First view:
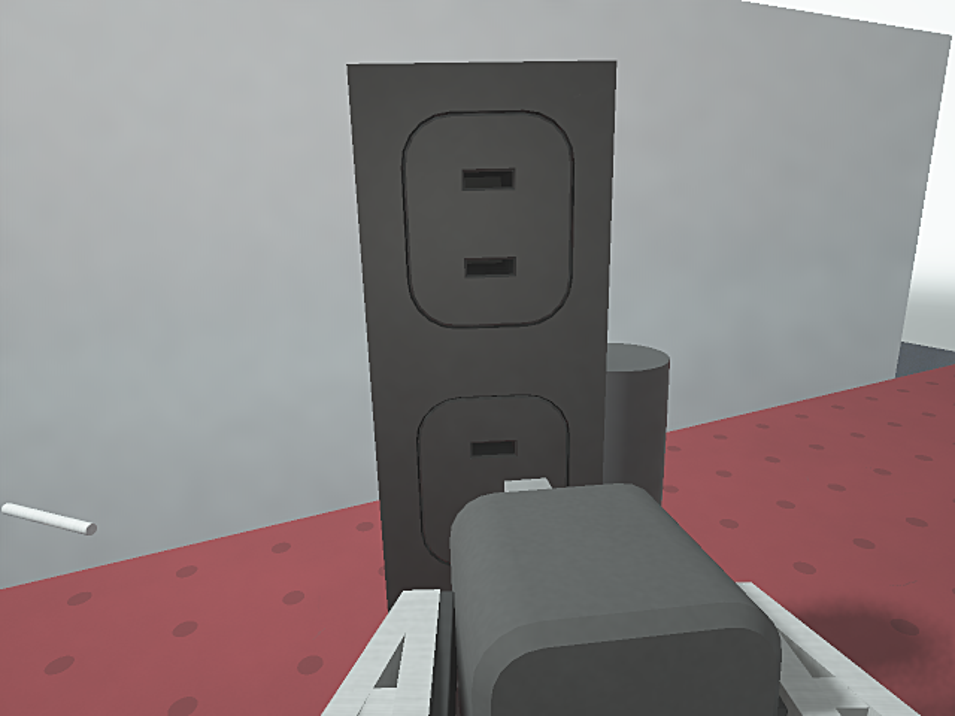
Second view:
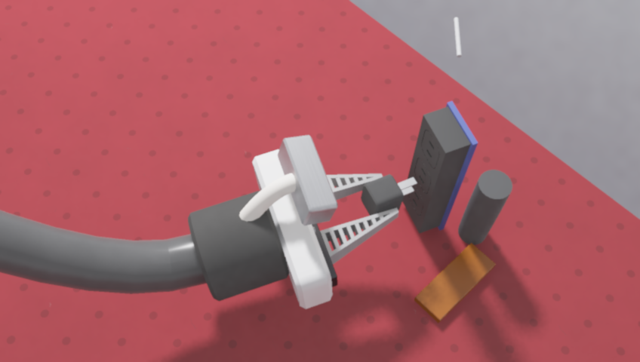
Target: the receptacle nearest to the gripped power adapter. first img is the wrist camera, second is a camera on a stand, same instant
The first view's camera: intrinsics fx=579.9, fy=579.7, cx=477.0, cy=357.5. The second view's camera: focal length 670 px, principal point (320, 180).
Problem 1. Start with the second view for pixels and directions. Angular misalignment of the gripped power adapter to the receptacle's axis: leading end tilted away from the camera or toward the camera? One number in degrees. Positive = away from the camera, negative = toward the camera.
+5

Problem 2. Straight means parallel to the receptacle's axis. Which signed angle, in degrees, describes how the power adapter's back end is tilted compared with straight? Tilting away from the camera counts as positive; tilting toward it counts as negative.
-5°

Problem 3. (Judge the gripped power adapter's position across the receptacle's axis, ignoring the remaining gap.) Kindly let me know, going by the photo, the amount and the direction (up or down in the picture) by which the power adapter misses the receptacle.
Down, 4.1 mm

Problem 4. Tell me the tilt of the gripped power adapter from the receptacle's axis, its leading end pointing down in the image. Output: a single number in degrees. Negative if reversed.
-2
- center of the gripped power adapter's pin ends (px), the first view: (525, 522)
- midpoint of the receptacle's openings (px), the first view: (494, 484)
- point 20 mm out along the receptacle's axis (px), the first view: (507, 554)
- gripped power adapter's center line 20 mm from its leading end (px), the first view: (559, 602)
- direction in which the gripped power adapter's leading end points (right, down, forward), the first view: [-0.12, -0.19, 0.97]
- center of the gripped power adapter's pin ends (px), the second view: (413, 184)
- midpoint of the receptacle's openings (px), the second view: (422, 176)
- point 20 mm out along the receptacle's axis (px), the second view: (401, 183)
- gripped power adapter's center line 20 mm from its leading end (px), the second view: (393, 192)
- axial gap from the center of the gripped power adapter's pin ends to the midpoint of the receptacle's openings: 9.8 mm
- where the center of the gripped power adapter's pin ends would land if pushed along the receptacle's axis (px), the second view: (424, 180)
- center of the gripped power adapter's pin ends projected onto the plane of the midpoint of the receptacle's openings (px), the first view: (517, 491)

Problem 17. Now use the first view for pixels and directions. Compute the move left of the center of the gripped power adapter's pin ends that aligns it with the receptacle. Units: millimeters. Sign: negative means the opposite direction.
+3.5
